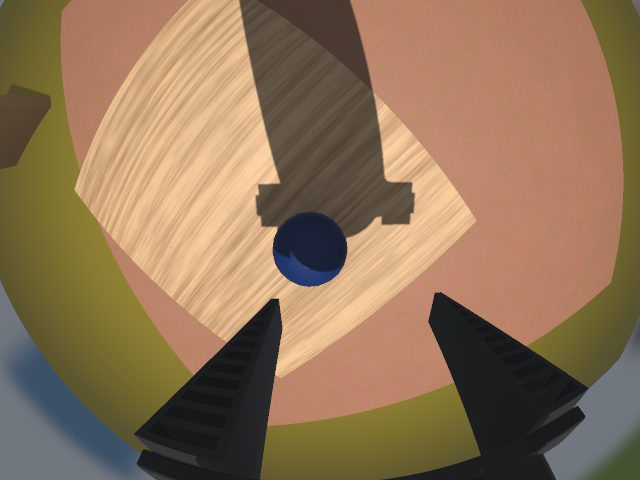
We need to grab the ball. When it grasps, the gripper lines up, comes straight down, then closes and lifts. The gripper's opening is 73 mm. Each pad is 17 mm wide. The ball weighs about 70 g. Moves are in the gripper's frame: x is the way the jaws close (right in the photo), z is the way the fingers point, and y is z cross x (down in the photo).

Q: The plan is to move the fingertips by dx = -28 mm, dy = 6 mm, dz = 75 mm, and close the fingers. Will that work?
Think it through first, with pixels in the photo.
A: Open fingertips: [259, 260] and [356, 259]
Their height above the table: 50 mm
Way in: clear.
The fingers overlap it by 10 mm from their tips.
They meet a corner or a slope.
That's too steep for friction to hold.
Answer: No.

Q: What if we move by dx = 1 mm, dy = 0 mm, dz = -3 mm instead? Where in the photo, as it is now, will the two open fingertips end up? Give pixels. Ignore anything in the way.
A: [281, 317] and [434, 310]

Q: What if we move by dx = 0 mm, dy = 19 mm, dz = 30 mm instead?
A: [291, 310] and [408, 306]
